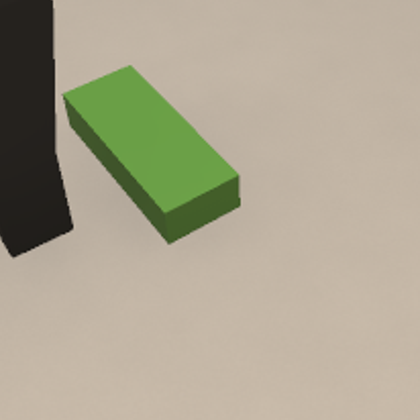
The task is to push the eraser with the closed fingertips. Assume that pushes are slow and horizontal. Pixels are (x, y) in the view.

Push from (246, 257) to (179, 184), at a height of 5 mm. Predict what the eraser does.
It slides along with almost no turn.
